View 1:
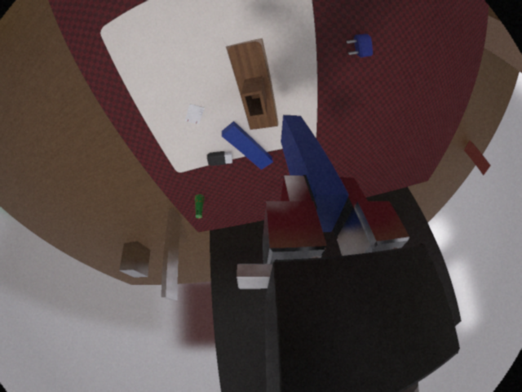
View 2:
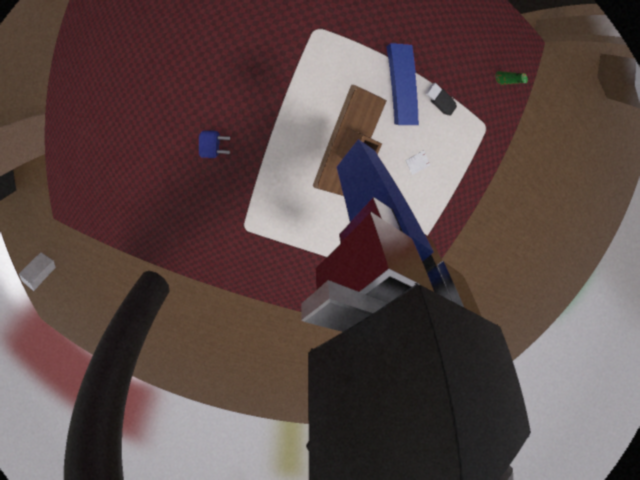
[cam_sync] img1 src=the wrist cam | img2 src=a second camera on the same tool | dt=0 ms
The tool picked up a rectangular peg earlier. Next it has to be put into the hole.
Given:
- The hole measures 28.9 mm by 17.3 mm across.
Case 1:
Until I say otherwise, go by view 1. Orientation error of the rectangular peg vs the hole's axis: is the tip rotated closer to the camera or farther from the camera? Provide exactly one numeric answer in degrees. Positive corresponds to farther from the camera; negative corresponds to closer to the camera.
11
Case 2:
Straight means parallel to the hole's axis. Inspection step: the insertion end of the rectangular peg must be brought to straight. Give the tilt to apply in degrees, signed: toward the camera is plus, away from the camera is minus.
11°
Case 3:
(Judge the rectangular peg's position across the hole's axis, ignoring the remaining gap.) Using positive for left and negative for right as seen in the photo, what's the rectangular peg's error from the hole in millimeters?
-37.2 mm
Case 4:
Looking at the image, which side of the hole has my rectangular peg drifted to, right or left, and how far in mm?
Right, 37.2 mm
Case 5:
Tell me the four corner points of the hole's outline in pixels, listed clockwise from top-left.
(244, 96), (259, 94), (263, 114), (250, 116)
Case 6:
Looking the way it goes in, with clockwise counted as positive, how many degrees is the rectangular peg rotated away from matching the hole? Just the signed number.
+12
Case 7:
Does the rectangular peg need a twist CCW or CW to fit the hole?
It needs a 12° twist CCW.
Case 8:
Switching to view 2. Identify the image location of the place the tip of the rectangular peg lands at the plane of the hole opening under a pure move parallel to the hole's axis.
(335, 143)
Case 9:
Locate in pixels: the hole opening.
(366, 154)
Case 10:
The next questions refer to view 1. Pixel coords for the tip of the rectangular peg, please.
(290, 128)
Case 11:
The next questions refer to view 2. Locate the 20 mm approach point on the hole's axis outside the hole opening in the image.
(374, 159)
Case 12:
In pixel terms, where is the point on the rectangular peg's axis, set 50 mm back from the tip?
(370, 191)
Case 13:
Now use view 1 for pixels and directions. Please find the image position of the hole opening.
(254, 105)
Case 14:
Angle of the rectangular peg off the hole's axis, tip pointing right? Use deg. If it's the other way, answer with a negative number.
-4
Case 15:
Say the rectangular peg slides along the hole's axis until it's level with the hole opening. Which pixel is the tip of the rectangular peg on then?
(285, 101)
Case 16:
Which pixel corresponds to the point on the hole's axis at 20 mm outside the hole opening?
(253, 113)
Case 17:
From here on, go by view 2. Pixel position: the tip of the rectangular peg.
(355, 158)
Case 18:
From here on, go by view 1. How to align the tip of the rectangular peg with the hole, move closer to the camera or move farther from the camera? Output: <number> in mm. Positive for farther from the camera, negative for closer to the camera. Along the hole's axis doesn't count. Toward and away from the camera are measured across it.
4.8
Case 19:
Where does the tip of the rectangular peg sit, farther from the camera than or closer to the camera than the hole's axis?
Closer
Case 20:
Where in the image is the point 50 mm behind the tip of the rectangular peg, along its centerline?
(302, 155)
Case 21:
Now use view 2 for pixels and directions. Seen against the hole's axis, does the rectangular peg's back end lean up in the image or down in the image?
Down
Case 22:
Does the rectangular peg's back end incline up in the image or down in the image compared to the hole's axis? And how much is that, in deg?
Down, 8°
